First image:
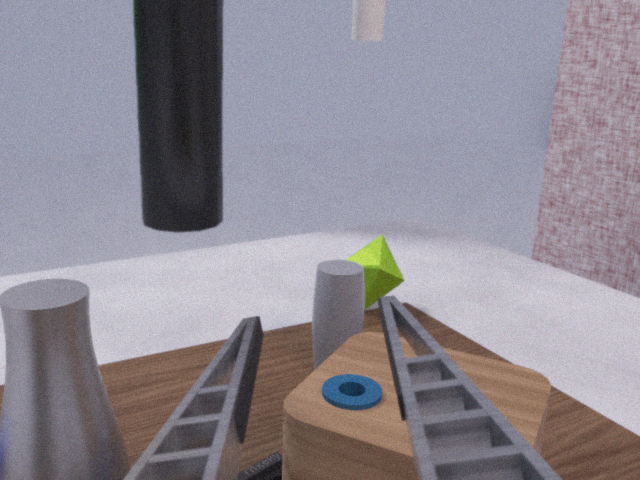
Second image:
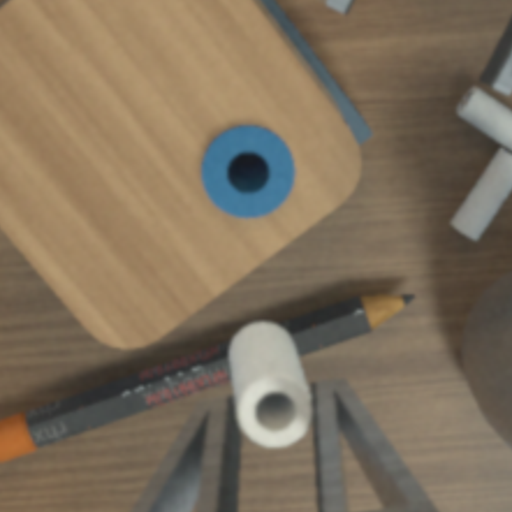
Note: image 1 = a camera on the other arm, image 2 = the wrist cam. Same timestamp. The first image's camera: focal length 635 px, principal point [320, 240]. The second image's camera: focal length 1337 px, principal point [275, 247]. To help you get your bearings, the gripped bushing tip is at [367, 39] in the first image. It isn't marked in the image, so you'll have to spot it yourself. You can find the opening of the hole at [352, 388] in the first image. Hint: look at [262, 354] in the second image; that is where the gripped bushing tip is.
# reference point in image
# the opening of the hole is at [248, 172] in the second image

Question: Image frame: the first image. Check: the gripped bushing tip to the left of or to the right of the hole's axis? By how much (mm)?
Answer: 1 mm left
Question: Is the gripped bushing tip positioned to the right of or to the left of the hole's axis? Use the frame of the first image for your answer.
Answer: left
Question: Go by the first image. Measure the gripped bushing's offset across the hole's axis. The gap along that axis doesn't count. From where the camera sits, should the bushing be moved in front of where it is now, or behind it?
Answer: in front
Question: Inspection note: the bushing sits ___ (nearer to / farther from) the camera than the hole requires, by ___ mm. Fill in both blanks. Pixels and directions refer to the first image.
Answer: Farther from, 2 mm
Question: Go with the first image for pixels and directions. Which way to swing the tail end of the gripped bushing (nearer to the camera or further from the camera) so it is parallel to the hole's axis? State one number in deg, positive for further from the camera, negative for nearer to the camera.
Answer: 4
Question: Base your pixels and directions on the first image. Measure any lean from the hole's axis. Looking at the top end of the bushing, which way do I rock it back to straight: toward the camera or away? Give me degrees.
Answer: Away from the camera, 4°
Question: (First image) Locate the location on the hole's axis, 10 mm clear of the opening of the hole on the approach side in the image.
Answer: [354, 355]
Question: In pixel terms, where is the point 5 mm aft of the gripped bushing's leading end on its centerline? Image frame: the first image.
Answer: [368, 16]
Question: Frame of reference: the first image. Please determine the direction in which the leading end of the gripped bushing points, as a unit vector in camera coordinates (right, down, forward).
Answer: [-0.03, 0.93, 0.36]
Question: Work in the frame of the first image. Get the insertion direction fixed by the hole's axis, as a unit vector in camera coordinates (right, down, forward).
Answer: [-0.04, 0.96, 0.29]
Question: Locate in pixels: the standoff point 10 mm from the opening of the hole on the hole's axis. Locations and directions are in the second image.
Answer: [249, 184]
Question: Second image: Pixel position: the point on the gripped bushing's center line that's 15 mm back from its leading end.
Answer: [271, 394]
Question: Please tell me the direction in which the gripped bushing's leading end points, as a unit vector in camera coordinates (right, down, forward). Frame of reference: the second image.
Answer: [-0.07, -0.18, 0.98]
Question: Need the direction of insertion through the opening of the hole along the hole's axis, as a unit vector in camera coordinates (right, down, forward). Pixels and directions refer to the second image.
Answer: [-0.03, -0.25, 0.97]
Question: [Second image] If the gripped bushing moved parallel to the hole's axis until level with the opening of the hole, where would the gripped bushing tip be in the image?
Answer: [249, 183]
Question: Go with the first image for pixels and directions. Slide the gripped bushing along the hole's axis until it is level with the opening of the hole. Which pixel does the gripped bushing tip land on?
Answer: [347, 385]
